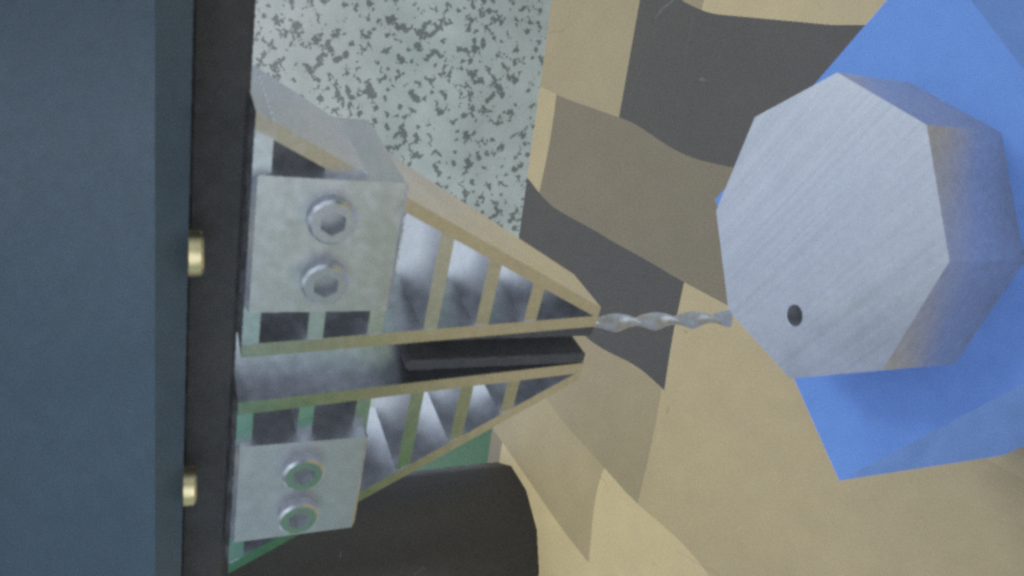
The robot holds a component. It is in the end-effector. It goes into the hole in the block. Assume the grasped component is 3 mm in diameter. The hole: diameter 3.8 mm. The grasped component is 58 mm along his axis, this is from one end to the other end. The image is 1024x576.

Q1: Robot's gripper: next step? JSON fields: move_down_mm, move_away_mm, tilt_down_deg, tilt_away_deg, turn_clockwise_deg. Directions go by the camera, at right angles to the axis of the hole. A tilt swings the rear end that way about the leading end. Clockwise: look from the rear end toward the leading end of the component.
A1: {"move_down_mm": -0.1, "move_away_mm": -4.1, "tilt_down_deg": 0, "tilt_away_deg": 0, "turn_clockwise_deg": 0}
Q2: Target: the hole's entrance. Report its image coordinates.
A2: (794, 315)
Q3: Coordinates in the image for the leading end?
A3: (729, 318)
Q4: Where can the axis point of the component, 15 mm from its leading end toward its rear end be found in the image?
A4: (657, 321)
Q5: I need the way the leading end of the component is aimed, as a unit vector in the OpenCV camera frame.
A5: [0.91, -0.01, 0.41]
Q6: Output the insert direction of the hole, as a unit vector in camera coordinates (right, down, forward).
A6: [0.91, -0.01, 0.41]
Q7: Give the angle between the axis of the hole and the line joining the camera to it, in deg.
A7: 47
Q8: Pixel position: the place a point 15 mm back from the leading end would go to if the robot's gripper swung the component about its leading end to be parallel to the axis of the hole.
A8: (657, 321)
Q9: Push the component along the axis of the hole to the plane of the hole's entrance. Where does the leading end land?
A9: (777, 316)
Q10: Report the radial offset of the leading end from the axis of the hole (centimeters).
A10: 0.4
